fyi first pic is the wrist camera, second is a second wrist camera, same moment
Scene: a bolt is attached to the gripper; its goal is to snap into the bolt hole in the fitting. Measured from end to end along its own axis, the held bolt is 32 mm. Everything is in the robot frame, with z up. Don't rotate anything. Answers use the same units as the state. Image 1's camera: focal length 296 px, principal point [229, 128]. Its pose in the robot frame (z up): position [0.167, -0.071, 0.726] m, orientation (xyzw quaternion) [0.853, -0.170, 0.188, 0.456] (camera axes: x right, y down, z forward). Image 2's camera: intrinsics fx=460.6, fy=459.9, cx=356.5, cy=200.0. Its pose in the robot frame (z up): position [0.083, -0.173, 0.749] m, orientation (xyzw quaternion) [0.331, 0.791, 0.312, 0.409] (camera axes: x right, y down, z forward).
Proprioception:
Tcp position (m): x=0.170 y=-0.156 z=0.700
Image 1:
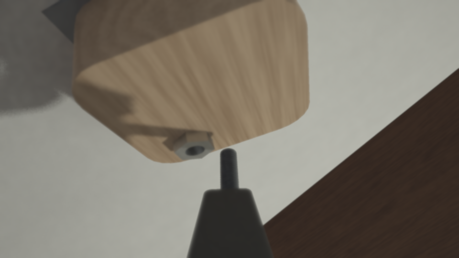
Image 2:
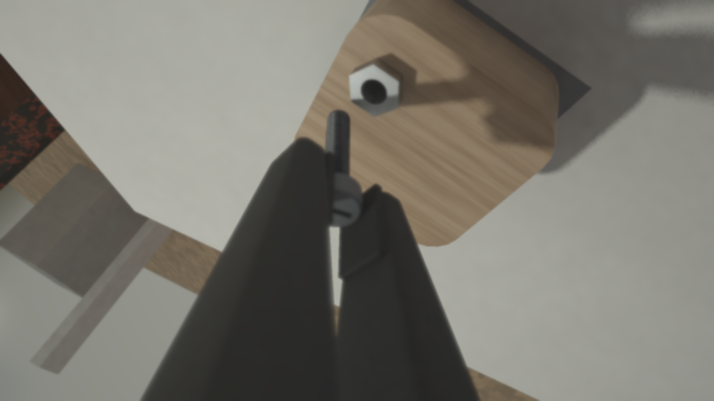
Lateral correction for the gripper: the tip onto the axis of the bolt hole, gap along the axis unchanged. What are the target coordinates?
x=0.159 y=-0.154 z=0.697
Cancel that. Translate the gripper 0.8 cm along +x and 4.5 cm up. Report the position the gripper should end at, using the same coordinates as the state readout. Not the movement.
x=0.178 y=-0.156 z=0.745
